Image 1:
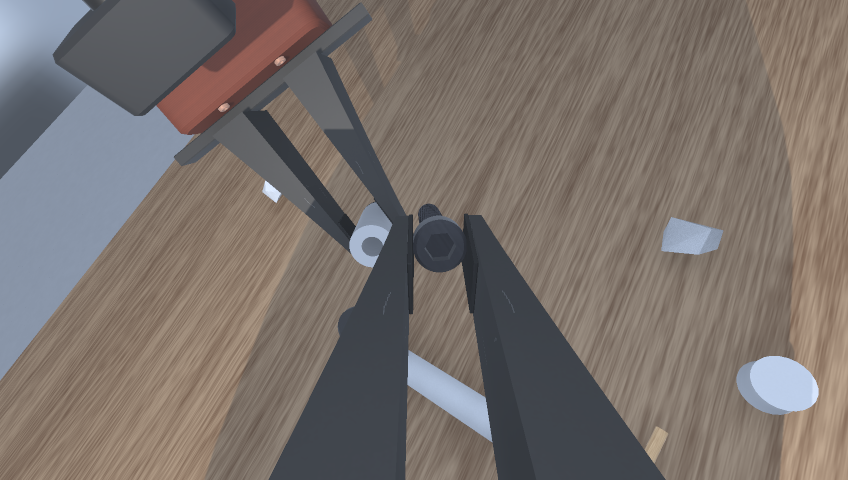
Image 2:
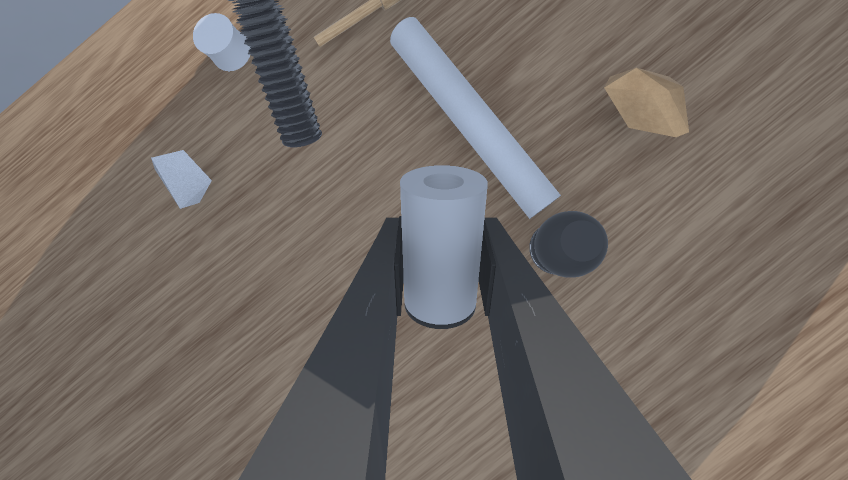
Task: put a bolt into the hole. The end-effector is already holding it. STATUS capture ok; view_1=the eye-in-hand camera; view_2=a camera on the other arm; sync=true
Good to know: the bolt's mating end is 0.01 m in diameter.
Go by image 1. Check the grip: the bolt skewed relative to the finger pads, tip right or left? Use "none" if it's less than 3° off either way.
none

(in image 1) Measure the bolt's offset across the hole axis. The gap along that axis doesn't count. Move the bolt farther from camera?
Yes

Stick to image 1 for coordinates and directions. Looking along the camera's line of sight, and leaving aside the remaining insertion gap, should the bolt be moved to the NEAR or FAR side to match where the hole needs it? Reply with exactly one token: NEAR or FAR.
FAR

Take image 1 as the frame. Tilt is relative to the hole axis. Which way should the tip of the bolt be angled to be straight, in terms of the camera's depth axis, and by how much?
Toward the camera, 10°

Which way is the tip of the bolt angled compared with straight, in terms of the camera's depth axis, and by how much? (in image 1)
Away from the camera, 10°

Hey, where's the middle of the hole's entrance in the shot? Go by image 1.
(372, 246)

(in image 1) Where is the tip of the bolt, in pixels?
(428, 214)

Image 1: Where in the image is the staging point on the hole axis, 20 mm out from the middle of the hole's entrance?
(367, 264)

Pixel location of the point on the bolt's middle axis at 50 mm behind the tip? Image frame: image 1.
(436, 236)

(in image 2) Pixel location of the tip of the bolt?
(302, 139)

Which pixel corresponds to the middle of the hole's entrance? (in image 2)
(443, 181)

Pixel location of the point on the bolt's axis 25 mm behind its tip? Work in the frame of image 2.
(262, 22)

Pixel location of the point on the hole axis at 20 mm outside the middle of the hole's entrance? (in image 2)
(446, 101)

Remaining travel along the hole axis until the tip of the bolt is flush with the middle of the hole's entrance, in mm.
11.5 mm

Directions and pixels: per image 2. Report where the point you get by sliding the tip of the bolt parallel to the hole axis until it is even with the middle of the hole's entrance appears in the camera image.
(310, 183)

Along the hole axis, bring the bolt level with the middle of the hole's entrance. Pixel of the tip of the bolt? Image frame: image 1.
(428, 206)

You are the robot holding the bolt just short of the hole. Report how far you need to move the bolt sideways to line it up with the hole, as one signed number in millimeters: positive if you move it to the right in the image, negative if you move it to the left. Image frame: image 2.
+34.5 mm

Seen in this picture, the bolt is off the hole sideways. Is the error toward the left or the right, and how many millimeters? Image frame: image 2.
Toward the left, 34.5 mm

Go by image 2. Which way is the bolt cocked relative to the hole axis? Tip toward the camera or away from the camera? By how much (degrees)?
Away, 6°

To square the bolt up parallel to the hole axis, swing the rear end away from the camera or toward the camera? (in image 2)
Away

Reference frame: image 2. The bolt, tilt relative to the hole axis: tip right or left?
Right
